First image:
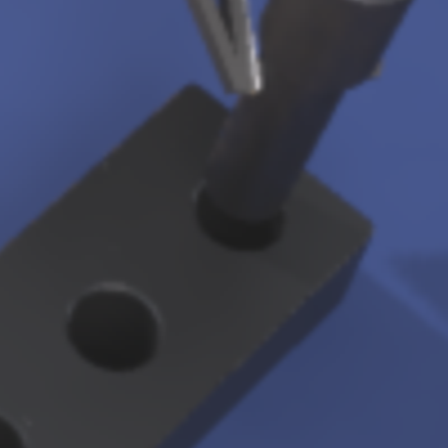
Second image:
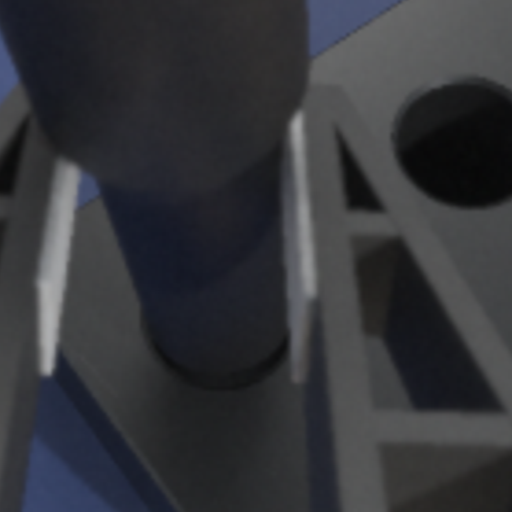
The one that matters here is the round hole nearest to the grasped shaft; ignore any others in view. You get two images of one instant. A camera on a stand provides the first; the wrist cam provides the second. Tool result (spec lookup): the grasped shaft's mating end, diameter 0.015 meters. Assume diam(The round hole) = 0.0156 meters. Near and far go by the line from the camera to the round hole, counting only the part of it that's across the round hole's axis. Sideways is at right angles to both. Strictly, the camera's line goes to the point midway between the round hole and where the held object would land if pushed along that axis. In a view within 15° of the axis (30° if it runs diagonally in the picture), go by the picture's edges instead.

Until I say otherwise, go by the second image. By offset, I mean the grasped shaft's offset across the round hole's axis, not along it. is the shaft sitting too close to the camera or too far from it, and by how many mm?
too close to the camera, 1 mm

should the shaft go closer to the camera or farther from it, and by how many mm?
farther from the camera, 1 mm

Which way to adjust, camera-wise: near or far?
Far.

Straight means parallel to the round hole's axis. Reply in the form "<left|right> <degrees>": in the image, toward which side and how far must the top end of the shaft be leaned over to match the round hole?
right 4

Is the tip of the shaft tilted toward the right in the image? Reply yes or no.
yes

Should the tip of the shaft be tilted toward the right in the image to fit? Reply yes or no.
no
